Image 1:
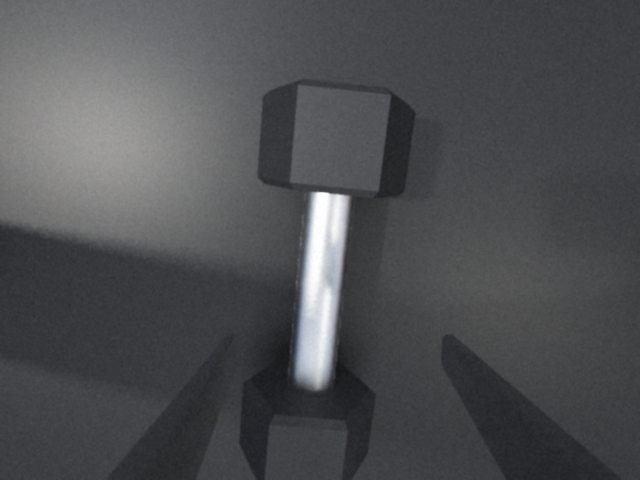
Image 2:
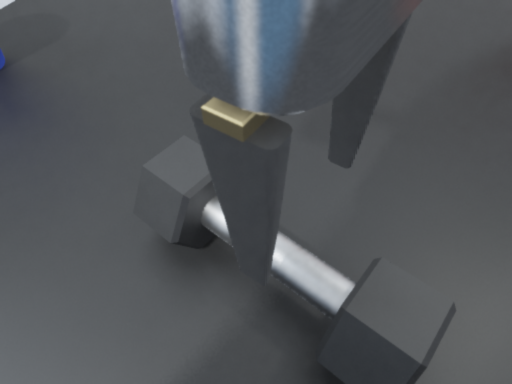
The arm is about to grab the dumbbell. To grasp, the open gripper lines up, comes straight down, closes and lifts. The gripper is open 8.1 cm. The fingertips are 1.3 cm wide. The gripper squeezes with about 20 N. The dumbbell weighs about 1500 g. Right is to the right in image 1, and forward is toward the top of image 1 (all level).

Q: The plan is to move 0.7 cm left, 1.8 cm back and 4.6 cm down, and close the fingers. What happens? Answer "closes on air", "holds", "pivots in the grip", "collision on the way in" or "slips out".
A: pivots in the grip
